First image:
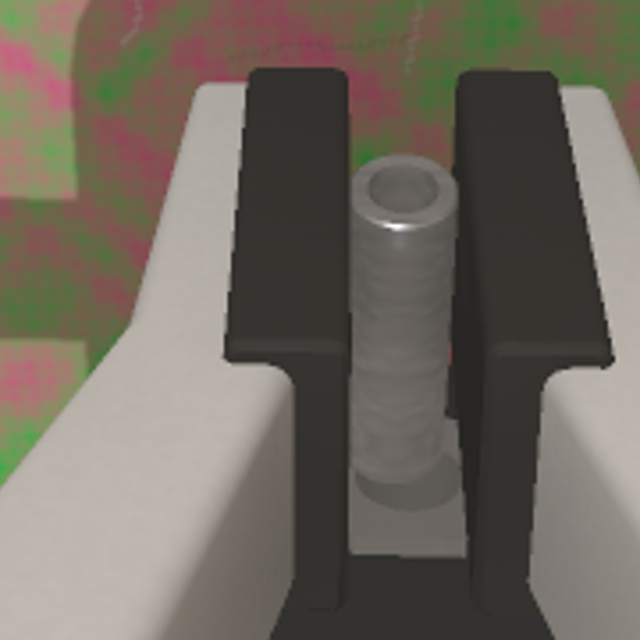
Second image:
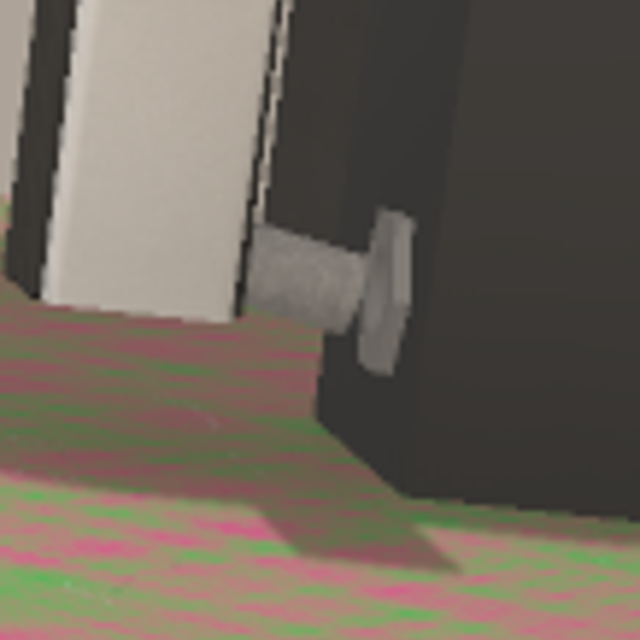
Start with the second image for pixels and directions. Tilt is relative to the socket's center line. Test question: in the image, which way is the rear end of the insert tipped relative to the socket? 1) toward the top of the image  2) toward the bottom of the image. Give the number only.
1

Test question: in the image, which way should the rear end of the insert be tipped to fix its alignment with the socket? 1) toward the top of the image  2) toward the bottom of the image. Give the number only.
2

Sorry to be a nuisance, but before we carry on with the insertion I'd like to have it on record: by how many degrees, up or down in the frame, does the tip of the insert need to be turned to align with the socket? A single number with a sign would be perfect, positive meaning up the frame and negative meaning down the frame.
+11°

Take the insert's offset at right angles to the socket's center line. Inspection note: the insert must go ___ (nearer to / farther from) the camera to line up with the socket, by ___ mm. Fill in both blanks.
Farther from, 1.2 mm

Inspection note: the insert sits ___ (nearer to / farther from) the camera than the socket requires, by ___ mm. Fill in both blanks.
Nearer to, 1.2 mm

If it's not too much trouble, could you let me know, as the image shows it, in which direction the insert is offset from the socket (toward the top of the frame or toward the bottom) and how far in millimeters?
Toward the bottom of the frame, 0.7 mm

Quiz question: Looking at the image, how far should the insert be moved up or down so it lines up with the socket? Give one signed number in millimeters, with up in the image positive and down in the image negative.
+0.7 mm
